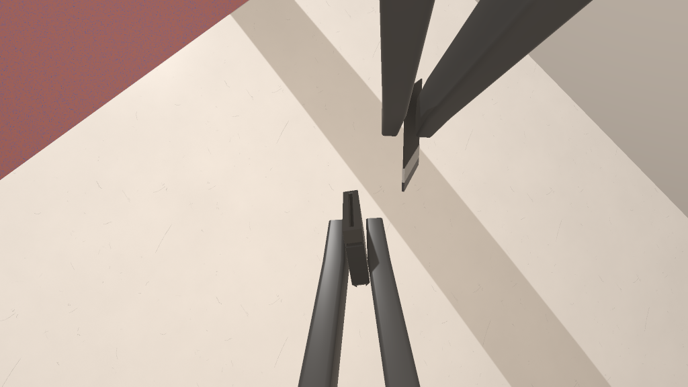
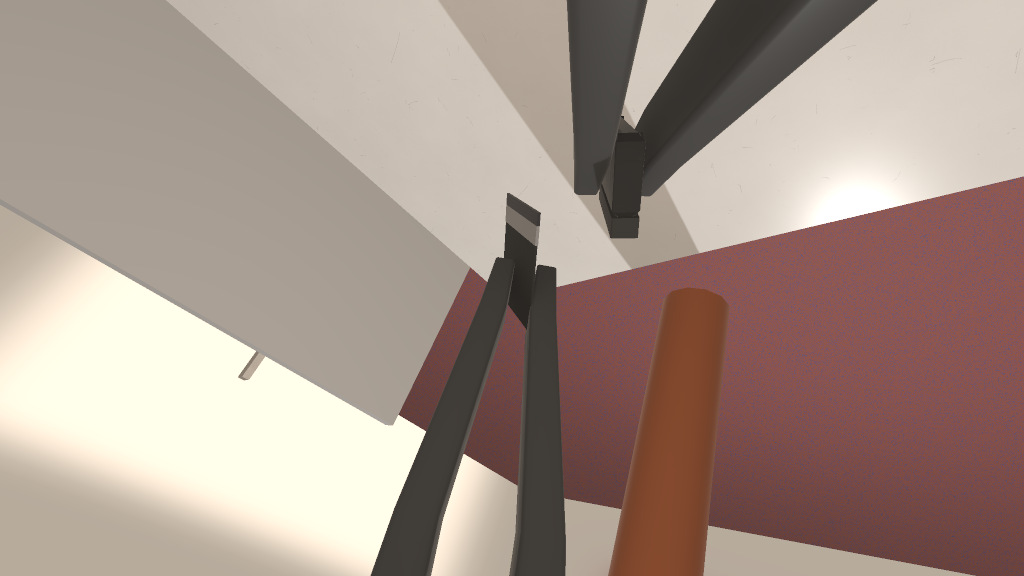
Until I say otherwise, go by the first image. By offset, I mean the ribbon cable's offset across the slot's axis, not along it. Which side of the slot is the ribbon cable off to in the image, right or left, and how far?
Right, 25.7 mm

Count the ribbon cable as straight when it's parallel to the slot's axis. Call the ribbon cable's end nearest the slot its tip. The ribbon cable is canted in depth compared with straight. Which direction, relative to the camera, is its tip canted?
Away from the camera

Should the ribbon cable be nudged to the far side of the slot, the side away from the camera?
No

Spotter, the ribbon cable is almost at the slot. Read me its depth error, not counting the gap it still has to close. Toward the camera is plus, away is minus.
-22.0 mm

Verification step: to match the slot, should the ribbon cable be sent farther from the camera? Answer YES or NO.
NO

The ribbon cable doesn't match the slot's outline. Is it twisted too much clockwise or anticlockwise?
clockwise

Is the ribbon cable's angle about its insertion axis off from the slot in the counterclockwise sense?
No.

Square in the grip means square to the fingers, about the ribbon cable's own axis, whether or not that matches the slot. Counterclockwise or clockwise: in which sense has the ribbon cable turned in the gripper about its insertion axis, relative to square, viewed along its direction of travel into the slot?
Clockwise

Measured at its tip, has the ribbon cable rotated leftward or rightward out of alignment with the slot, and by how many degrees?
Leftward, 6°

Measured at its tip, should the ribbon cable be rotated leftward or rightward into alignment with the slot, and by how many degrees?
Rightward, 6°
